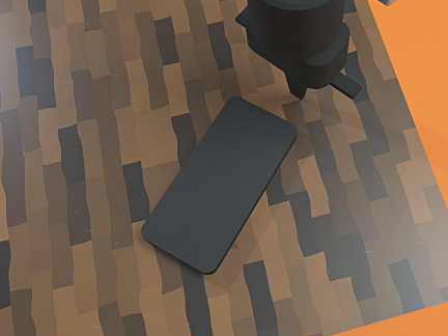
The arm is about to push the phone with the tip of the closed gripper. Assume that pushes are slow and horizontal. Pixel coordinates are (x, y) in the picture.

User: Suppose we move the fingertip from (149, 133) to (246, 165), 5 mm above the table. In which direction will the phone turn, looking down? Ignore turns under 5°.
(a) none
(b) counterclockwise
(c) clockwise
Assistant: c
